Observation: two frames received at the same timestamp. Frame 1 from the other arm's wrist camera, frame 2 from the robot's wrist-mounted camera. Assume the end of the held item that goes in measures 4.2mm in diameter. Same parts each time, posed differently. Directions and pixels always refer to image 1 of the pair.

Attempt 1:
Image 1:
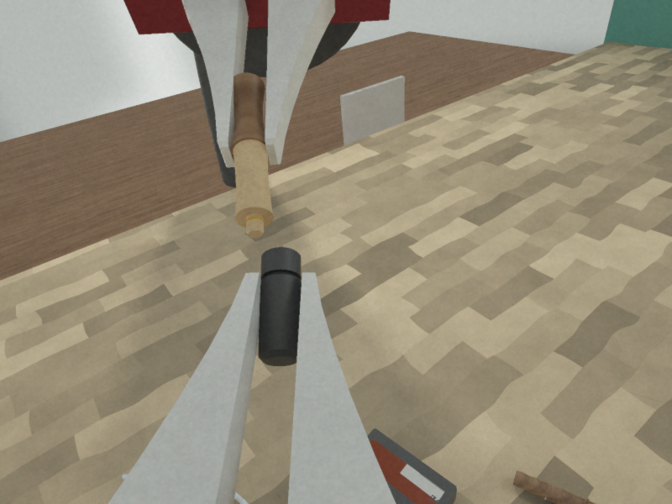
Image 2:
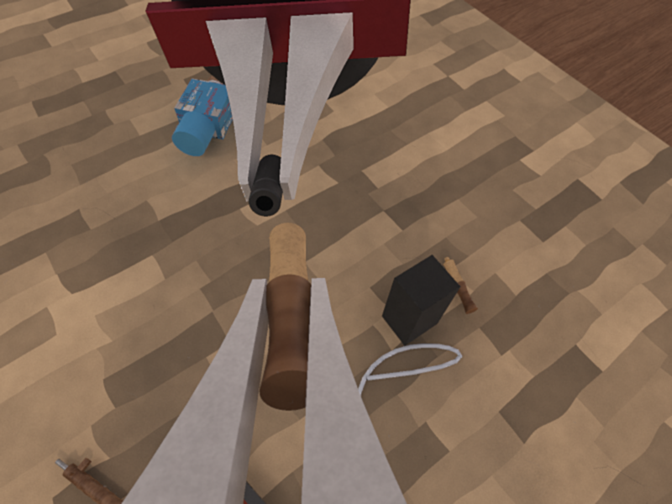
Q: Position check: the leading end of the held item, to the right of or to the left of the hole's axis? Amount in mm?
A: Left, 6.0 mm

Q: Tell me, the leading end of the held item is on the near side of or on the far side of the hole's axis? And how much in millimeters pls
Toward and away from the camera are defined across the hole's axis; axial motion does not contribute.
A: Far side, 4.0 mm

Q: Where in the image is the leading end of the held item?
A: (255, 234)

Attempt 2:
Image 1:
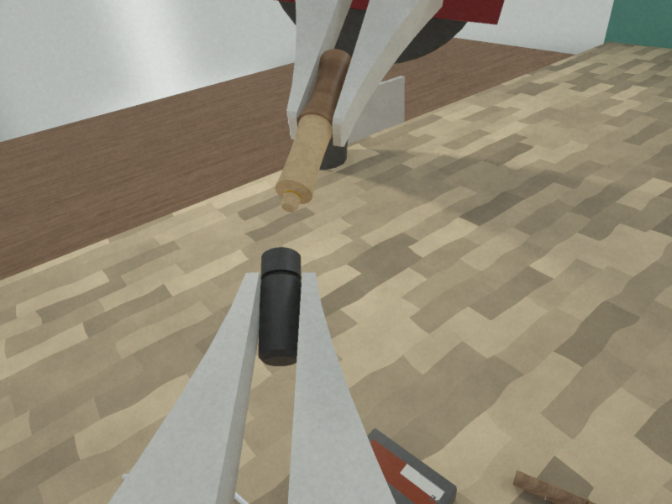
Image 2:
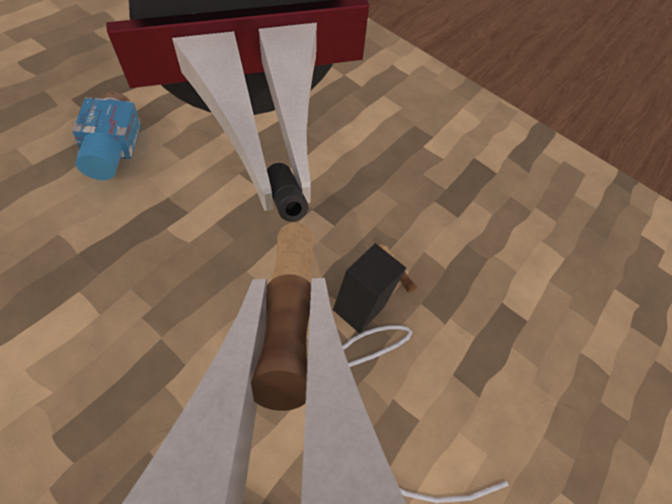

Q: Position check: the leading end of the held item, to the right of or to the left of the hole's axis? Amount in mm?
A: Right, 1.6 mm

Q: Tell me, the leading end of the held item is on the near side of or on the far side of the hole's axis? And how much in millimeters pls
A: Near side, 1.4 mm

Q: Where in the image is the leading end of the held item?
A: (288, 208)

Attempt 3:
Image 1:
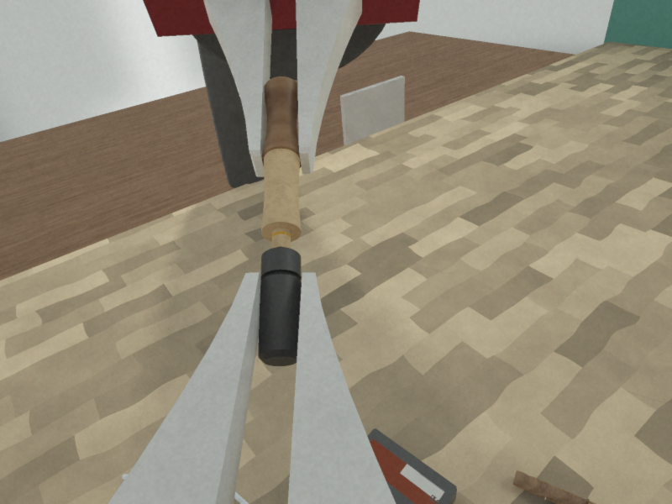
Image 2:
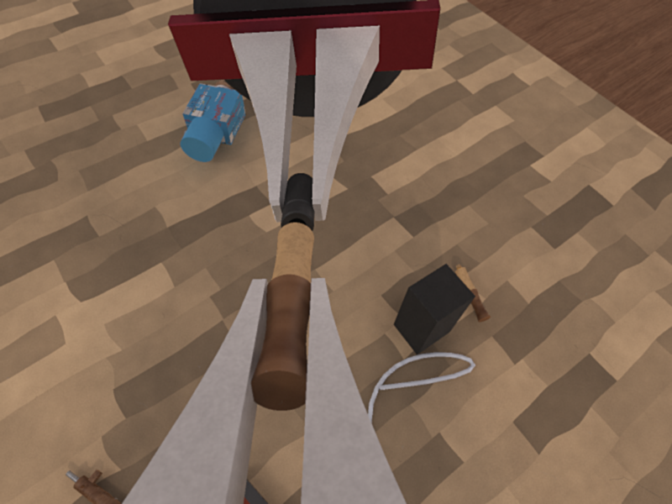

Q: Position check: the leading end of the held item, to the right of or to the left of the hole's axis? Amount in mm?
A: 0.0 mm

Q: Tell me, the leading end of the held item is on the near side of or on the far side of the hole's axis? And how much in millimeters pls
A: Near side, 0.2 mm

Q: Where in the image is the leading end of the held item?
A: (281, 250)
